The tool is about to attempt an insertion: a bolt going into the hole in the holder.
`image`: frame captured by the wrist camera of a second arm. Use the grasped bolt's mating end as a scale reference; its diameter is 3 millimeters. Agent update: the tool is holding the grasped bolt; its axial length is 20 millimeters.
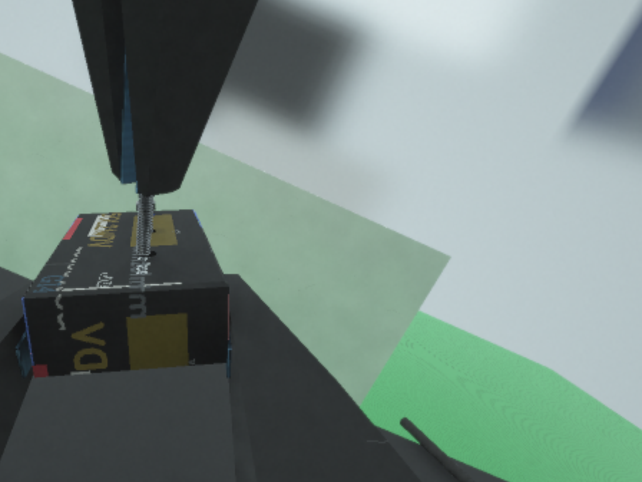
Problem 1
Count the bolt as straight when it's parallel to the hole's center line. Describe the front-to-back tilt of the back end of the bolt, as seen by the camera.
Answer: Leaning toward the camera
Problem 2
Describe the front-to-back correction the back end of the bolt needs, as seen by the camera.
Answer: Leaning away from the camera
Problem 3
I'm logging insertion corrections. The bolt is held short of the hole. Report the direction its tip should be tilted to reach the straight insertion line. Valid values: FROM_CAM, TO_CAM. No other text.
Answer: TO_CAM
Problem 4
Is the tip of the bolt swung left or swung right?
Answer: It's swung left.
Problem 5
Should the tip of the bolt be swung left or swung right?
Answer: It should be swung right.
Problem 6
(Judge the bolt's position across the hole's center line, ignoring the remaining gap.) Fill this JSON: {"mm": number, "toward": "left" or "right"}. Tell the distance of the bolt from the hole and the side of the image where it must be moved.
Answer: {"mm": 1, "toward": "right"}
